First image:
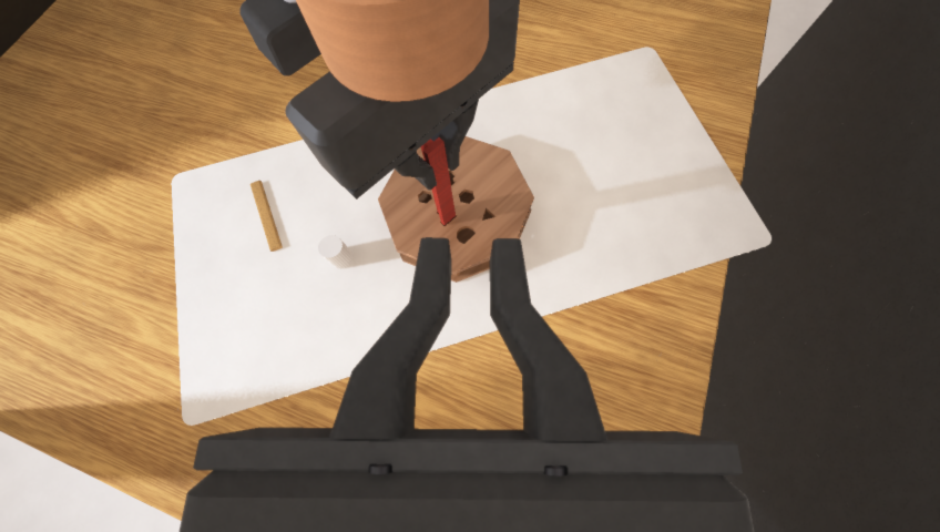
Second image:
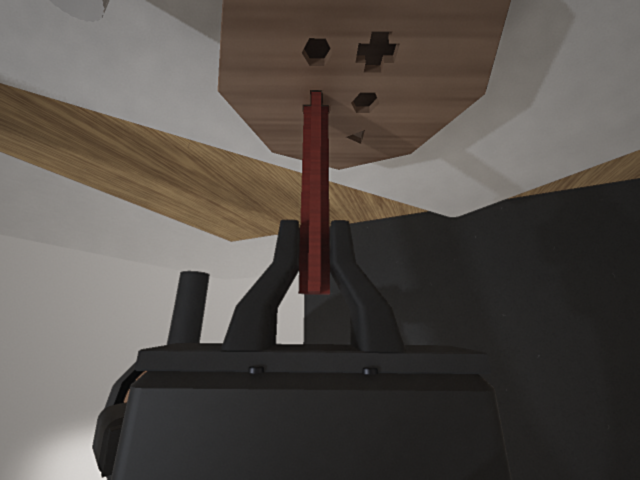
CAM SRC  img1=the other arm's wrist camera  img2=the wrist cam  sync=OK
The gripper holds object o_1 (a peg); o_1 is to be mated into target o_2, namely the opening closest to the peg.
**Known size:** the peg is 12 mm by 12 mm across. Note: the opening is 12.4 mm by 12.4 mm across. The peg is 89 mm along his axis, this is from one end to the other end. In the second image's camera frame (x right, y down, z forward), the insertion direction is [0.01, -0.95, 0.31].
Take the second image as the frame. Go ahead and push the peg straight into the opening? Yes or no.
Yes. It's lined up and straight, so push it straight in.
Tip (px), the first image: (444, 215)
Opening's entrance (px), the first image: (445, 215)
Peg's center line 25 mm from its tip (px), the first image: (441, 199)
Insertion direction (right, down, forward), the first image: [0.04, 0.33, 0.94]
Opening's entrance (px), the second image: (316, 102)
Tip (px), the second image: (316, 102)
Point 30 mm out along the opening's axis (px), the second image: (316, 155)
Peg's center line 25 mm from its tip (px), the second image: (315, 146)
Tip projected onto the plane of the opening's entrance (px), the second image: (316, 102)
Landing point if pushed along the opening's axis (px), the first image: (444, 215)
